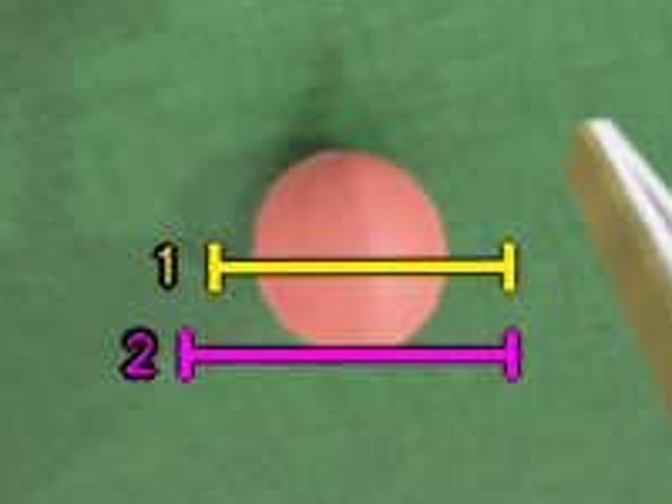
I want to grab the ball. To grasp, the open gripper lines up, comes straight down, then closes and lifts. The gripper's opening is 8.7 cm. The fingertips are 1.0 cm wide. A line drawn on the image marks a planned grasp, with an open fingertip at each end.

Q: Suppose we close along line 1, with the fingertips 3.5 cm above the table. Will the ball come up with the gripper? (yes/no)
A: yes
